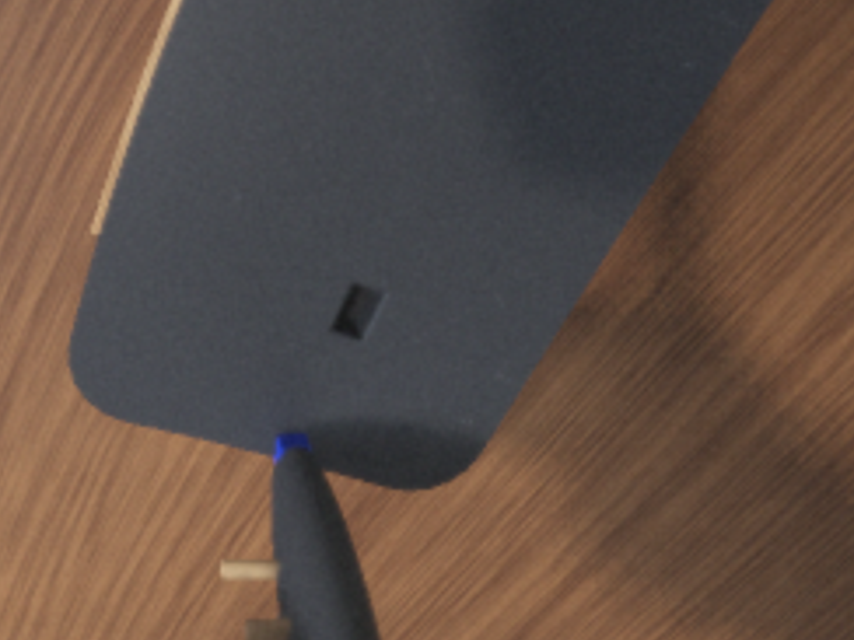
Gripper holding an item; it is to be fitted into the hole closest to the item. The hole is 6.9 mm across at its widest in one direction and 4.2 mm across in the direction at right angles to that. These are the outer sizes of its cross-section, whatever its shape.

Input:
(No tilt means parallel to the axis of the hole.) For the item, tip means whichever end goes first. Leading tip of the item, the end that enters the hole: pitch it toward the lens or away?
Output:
Toward the lens
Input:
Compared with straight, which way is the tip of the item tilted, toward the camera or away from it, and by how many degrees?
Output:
Away from the camera, 4°
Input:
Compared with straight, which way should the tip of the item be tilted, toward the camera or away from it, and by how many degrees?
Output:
Toward the camera, 4°
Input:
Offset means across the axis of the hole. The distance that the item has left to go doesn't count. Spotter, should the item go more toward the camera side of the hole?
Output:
Yes
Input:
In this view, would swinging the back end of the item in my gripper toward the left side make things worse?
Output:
No
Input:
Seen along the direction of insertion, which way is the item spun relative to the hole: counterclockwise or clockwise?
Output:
It's spun counterclockwise.
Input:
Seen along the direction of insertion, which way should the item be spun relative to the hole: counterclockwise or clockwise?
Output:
It should be spun clockwise.
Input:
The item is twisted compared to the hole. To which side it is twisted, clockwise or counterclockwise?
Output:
Counterclockwise
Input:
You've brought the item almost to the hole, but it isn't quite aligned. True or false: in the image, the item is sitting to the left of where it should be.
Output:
True
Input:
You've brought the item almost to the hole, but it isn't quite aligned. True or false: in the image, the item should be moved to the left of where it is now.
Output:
False
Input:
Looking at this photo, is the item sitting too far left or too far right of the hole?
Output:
It's sitting too far left.
